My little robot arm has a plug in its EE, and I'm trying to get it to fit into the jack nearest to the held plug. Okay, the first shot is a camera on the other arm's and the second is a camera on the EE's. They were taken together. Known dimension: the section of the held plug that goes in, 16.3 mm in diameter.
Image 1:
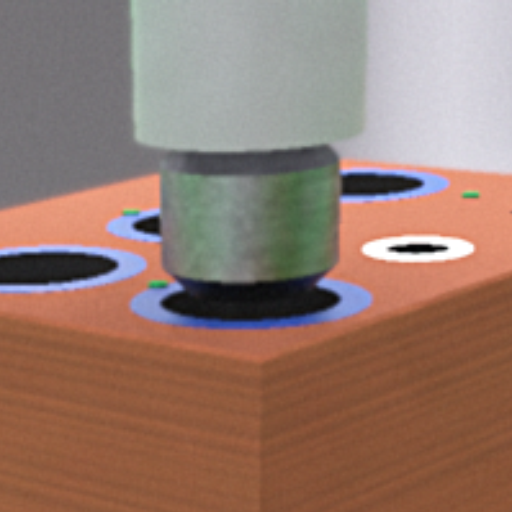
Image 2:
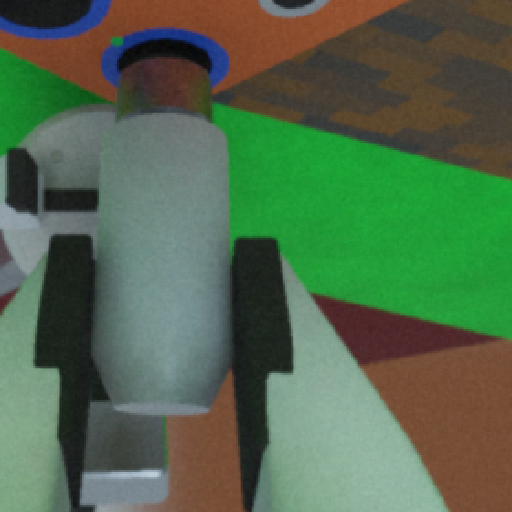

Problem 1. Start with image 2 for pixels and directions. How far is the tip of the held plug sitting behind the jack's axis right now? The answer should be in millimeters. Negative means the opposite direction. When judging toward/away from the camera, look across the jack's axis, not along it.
0.0
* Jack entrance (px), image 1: [250, 300]
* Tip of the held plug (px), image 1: [250, 288]
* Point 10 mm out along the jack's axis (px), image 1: [250, 191]
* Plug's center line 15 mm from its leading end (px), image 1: [249, 121]
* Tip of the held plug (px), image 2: [164, 72]
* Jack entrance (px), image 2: [164, 66]
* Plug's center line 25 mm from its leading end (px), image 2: [163, 205]
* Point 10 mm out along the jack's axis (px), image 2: [164, 116]
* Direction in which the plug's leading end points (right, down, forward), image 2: [0.03, -0.89, 0.45]
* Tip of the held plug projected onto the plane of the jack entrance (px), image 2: [164, 66]
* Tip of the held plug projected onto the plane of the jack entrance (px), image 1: [250, 300]
